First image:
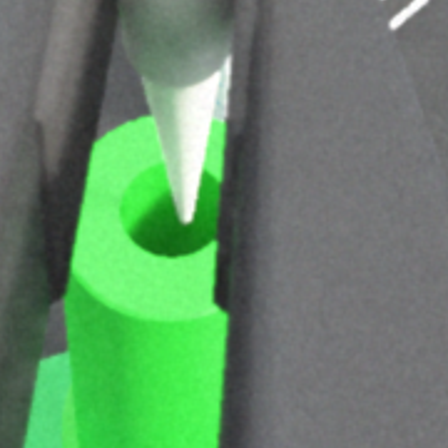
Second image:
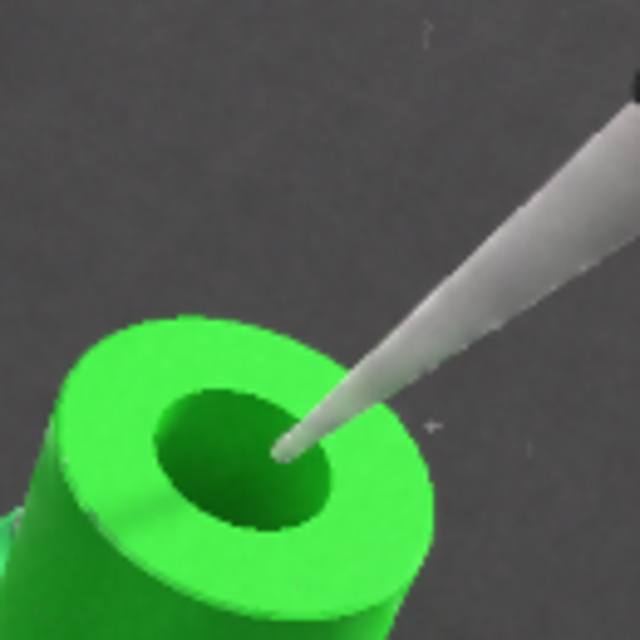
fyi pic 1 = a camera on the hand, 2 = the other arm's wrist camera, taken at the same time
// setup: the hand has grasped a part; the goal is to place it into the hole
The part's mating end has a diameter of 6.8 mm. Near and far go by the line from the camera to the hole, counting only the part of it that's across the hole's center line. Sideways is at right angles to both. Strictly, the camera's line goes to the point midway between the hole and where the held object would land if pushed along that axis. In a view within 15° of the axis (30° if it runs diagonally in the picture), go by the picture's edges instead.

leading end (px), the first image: (185, 216)
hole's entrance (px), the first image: (174, 208)
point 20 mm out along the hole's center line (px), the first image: (177, 101)
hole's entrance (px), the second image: (242, 458)
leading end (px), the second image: (280, 454)
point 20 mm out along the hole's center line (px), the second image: (314, 275)
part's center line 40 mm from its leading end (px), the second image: (607, 195)
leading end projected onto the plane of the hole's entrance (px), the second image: (275, 467)
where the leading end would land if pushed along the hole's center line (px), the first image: (184, 223)
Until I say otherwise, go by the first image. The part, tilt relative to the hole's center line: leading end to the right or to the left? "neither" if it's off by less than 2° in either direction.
neither
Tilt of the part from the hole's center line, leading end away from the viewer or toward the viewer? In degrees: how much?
away, 17°
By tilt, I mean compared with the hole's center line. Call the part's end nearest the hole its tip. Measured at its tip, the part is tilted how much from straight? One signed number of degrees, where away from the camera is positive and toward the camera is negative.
+17°
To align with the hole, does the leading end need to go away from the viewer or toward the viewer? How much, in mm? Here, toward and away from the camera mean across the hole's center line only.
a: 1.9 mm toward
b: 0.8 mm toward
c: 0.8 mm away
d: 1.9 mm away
d
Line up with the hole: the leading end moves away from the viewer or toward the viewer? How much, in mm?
away, 1.9 mm
